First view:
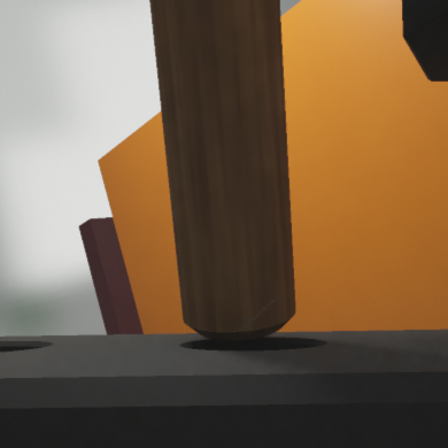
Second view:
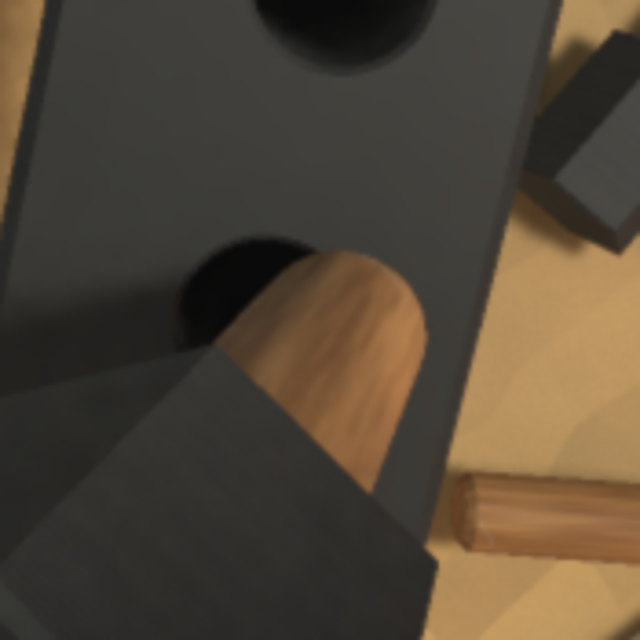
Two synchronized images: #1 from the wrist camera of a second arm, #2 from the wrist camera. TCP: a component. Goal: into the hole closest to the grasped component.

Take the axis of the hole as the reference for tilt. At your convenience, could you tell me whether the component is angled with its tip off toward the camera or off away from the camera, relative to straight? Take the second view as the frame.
Away
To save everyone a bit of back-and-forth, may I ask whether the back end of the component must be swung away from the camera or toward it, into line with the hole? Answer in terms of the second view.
Away
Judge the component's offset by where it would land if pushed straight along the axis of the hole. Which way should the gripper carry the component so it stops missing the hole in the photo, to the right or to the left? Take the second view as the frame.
It should carry it to the left.
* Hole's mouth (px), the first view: (253, 343)
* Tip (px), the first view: (240, 325)
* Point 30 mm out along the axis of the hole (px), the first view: (248, 49)
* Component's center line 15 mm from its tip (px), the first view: (229, 189)
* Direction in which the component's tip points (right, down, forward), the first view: [0.07, 0.97, 0.23]
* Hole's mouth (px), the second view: (263, 324)
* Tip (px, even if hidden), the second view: (344, 327)
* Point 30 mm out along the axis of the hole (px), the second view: (303, 477)
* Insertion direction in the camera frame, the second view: [0.08, -0.15, 0.99]
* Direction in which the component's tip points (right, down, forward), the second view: [0.33, -0.04, 0.94]
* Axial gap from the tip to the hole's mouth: 0.0015 m
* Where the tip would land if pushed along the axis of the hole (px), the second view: (341, 322)
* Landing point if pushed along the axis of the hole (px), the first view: (240, 338)
